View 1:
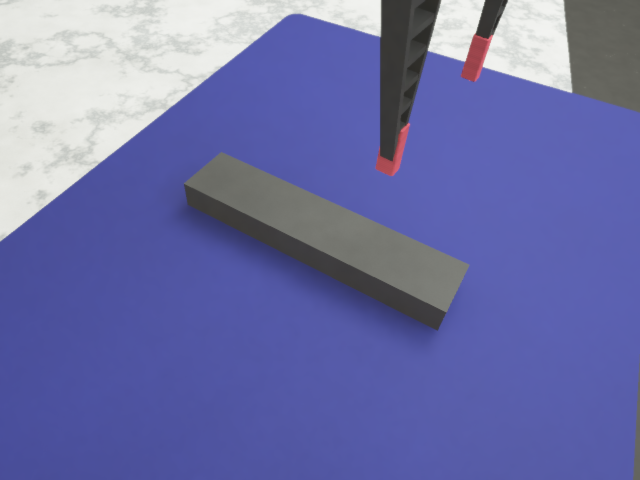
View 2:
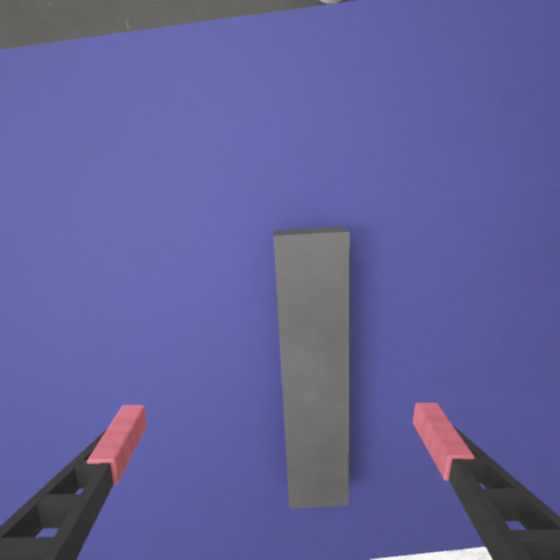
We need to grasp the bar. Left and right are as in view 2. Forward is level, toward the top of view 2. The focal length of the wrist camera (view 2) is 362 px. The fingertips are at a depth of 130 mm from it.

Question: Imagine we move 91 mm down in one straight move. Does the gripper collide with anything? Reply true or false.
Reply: false
